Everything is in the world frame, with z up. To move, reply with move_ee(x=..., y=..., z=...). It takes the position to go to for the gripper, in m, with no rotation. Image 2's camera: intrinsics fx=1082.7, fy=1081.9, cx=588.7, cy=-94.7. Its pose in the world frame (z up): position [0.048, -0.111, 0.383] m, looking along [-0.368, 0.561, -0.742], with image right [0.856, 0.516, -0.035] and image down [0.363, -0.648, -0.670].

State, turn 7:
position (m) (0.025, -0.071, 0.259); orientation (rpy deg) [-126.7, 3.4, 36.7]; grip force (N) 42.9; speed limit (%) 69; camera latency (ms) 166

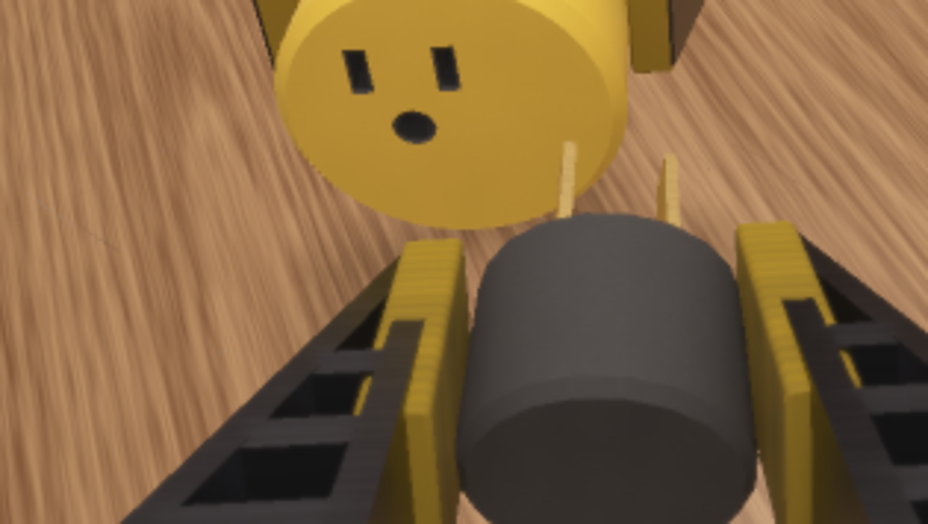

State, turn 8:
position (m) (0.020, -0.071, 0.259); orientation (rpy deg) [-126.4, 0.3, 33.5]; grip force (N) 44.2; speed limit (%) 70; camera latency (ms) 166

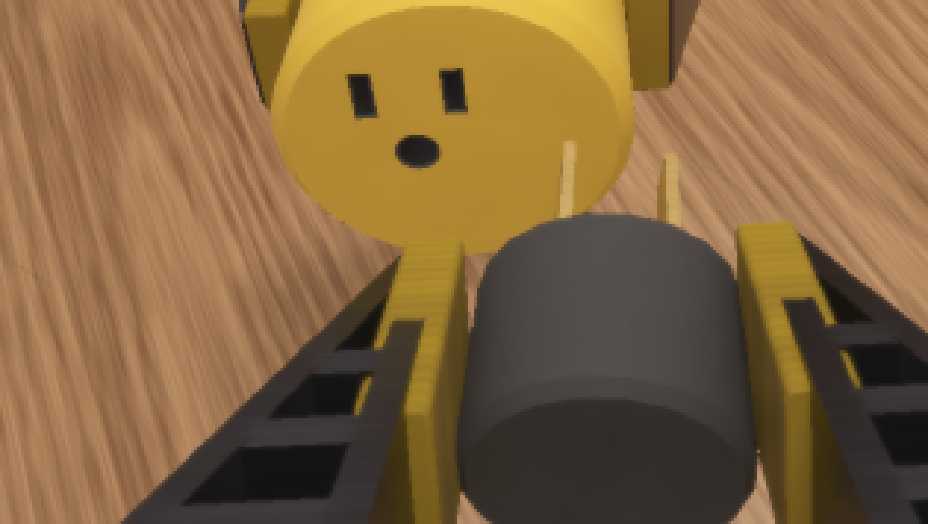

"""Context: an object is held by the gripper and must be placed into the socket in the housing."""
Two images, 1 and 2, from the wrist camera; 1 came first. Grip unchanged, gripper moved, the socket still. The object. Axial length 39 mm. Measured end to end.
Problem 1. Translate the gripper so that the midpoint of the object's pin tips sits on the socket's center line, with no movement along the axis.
move_ee(x=-0.003, y=-0.086, z=0.259)

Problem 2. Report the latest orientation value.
[-126.4, 0.3, 33.5]

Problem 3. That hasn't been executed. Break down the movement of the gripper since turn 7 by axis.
(-0.005, 0.000, 0.000)
